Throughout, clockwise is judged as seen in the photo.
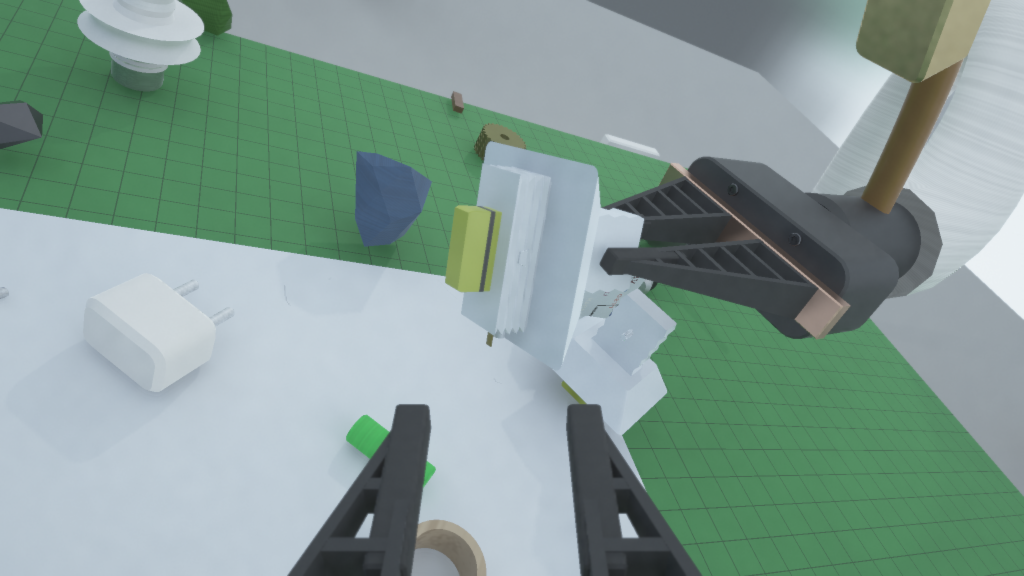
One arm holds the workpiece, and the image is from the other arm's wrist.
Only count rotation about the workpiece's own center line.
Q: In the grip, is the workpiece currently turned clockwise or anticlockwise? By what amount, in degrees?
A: Anticlockwise, 22.0 degrees
